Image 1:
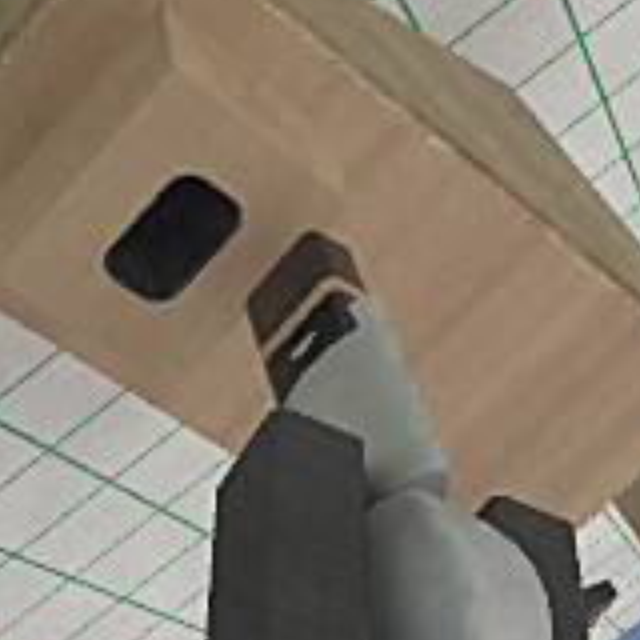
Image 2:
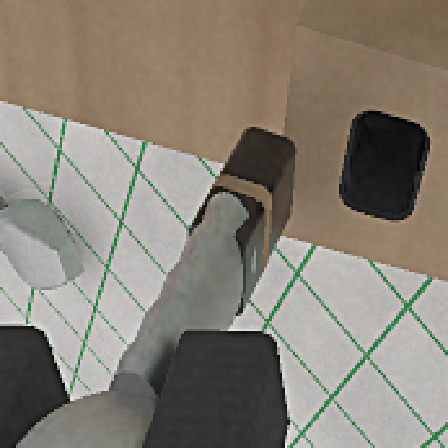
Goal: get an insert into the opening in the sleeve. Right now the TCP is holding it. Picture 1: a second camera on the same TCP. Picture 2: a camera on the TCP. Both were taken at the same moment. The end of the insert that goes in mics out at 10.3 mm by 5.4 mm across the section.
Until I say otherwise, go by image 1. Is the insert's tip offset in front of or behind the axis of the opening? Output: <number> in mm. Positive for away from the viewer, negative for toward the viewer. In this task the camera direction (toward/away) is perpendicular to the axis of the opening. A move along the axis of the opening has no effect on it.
6.0
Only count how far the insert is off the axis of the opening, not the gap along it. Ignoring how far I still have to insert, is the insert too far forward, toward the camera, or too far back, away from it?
It's too far back.
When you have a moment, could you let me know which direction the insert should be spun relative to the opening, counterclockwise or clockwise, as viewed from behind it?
Clockwise
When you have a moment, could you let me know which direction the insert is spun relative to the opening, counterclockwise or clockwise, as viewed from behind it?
Counterclockwise
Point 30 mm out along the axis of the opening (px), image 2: (320, 406)
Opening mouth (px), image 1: (173, 240)
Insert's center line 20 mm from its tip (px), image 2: (195, 312)
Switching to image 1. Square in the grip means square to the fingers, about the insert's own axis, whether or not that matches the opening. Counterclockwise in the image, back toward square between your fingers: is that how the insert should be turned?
Yes
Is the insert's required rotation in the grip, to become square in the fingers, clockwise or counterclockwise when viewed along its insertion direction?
Counterclockwise
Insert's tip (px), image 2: (269, 172)
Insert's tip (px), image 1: (296, 278)
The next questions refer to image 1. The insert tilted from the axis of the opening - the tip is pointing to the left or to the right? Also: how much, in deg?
Left, 3.7 degrees
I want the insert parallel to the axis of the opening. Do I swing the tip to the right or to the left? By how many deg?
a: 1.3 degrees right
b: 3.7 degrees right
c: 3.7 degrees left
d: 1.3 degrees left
b
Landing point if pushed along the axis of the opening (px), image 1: (295, 274)
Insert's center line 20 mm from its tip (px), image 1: (349, 419)
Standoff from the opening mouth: 0.6 mm
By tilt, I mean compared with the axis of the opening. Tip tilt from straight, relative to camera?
5.0° toward the camera.
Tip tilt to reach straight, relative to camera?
5.0° away from the camera.
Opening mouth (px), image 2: (383, 168)
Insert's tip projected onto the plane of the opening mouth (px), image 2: (270, 168)
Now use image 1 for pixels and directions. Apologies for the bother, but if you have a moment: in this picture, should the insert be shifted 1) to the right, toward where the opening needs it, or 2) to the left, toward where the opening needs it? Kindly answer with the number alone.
2
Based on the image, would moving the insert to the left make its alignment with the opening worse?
No
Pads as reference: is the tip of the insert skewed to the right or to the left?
Left
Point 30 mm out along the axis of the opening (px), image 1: (206, 443)
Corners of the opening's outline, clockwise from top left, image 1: (185, 170), (246, 214), (161, 306), (99, 265)
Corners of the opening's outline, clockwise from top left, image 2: (358, 109), (429, 130), (405, 222), (340, 203)
